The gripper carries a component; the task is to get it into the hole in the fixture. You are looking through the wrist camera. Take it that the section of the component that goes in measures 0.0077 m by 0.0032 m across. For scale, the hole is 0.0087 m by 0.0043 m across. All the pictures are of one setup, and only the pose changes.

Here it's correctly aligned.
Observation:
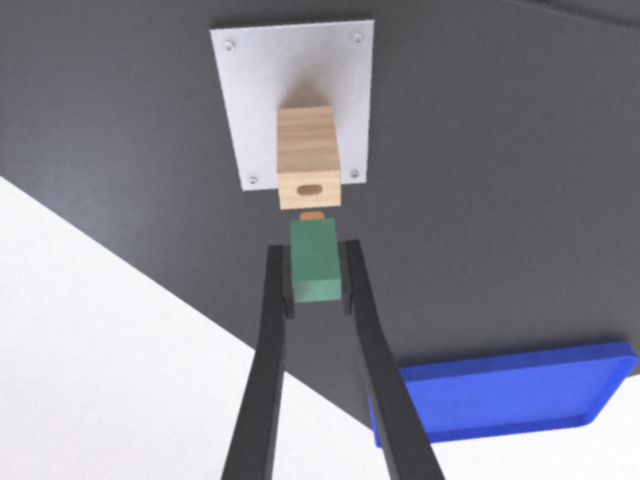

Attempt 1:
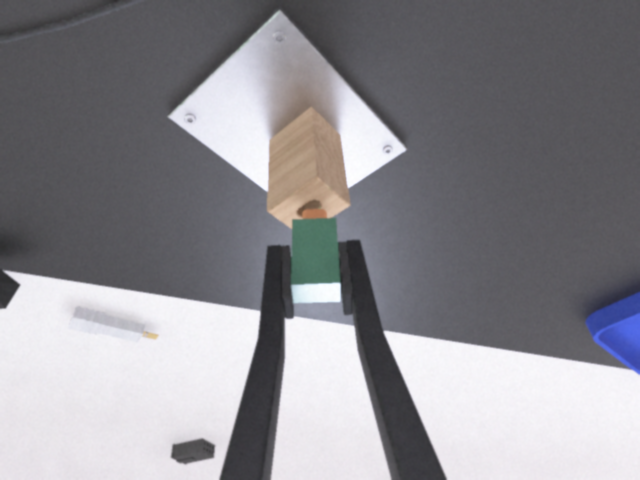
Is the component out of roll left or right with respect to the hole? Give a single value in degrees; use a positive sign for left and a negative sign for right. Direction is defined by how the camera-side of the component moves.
-38.8
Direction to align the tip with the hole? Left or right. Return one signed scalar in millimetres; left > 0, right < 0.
1.7
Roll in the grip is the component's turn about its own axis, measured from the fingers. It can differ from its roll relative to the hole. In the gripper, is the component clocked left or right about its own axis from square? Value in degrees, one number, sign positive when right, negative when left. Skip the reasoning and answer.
-0.1
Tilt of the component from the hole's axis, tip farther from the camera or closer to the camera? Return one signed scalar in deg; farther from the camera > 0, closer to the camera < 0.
-3.9
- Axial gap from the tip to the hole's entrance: 1.0 mm

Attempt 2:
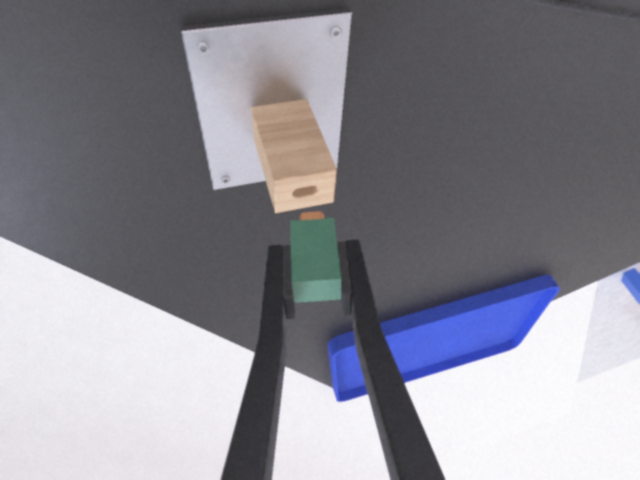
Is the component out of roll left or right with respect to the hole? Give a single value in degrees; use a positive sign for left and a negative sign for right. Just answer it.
3.2
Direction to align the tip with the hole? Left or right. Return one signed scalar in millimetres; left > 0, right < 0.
-0.6
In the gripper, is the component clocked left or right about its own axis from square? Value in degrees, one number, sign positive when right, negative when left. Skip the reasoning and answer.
0.0
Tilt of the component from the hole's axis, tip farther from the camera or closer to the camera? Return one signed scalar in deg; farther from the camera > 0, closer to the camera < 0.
8.9
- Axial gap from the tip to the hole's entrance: 11.1 mm

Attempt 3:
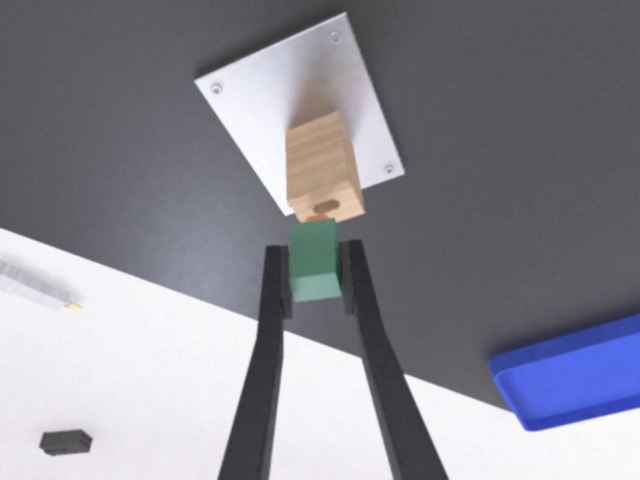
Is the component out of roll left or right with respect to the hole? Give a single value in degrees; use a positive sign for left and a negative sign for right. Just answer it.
-10.8
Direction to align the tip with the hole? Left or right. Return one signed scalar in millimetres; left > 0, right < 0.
-3.4
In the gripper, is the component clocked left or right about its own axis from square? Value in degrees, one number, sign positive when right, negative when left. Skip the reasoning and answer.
-9.8
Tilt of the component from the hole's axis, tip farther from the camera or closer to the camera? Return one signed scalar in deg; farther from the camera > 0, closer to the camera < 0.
6.0
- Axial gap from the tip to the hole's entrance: 2.8 mm

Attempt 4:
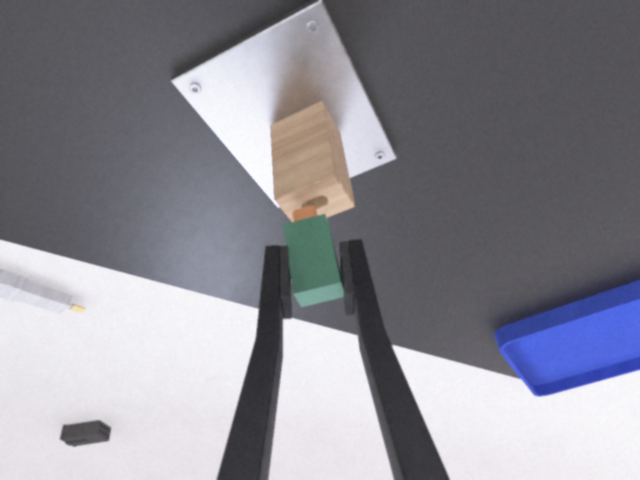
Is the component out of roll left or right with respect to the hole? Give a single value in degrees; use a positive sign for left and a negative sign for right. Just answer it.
-14.0
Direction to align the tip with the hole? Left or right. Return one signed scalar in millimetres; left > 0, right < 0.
-3.8
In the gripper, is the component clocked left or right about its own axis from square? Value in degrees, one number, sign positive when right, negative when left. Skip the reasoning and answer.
-9.6
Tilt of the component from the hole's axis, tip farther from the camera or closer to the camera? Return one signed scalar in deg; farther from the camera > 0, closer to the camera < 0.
-6.8
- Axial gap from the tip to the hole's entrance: 2.0 mm

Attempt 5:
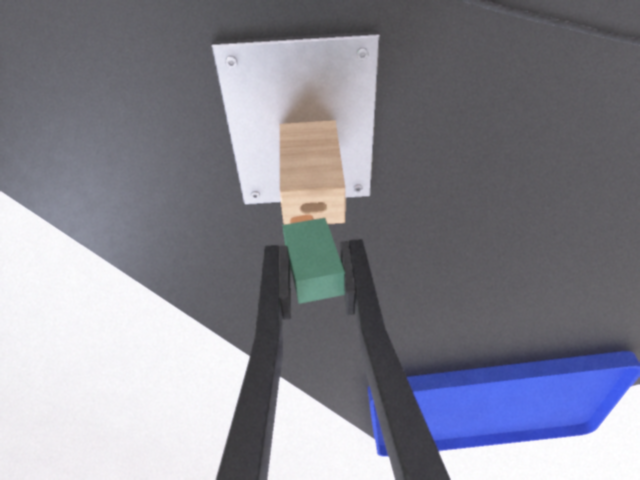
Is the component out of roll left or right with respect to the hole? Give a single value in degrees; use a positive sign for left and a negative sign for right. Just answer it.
0.0
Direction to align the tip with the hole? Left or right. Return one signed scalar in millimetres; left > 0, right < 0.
-4.2
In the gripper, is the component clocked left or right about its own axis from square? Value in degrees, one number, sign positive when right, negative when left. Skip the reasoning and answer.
-0.3
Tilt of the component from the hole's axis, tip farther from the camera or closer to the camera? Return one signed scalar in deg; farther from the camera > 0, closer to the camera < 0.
3.9
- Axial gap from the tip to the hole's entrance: 5.7 mm

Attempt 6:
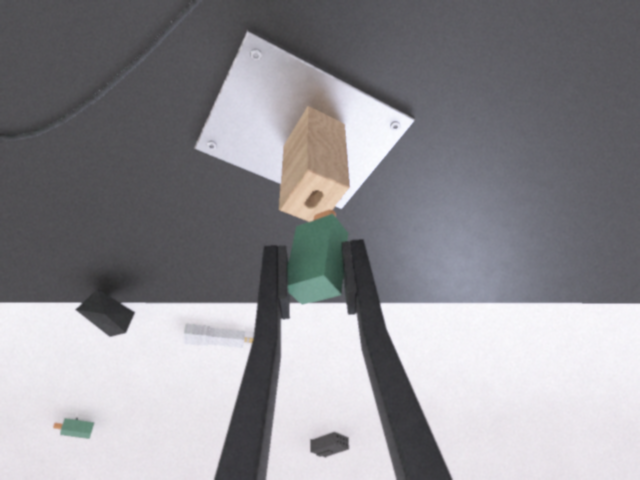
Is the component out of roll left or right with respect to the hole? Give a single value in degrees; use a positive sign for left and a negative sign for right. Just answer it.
-28.5
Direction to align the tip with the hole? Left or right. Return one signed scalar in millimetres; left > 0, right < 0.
3.4
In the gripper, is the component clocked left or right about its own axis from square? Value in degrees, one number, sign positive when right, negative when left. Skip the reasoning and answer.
-30.1
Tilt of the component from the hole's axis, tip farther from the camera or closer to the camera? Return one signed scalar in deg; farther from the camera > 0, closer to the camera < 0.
-0.4
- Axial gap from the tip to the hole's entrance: 12.3 mm

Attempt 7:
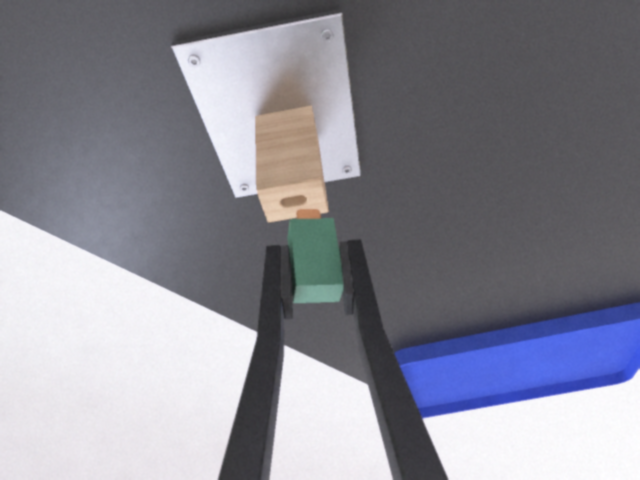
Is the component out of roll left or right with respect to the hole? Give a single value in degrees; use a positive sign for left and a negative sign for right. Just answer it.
-16.0
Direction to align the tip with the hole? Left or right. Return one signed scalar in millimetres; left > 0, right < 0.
4.3
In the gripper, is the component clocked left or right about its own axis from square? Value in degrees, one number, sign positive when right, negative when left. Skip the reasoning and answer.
9.2
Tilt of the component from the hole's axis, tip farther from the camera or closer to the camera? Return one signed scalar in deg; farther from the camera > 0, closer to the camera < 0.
-2.4
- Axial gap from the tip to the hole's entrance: 6.0 mm
